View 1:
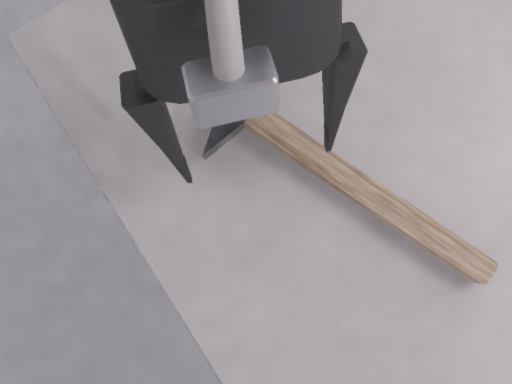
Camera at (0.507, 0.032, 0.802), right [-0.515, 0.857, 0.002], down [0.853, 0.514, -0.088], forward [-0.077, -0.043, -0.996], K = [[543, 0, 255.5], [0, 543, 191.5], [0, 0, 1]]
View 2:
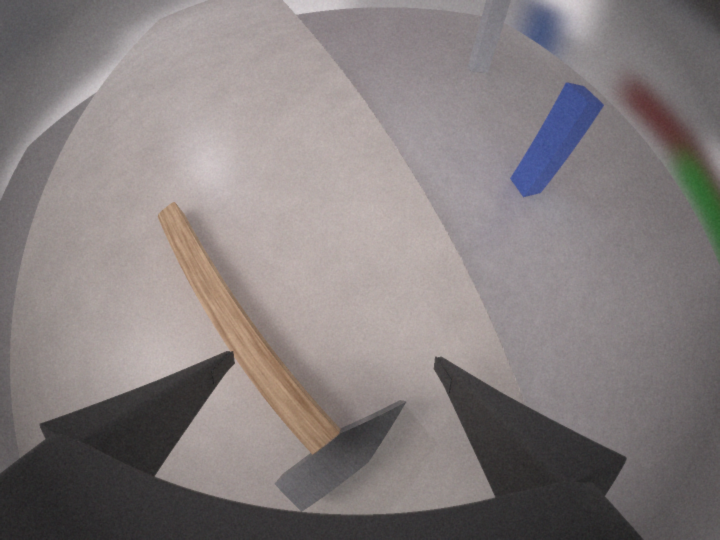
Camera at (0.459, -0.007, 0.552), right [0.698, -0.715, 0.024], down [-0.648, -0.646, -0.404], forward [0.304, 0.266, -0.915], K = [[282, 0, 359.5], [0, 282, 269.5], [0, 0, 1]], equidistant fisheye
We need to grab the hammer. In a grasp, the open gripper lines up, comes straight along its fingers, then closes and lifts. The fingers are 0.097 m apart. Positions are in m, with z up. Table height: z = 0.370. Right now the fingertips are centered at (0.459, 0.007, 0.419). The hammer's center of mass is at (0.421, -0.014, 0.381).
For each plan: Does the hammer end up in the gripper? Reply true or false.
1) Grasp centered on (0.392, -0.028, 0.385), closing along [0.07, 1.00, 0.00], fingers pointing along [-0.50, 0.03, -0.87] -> true
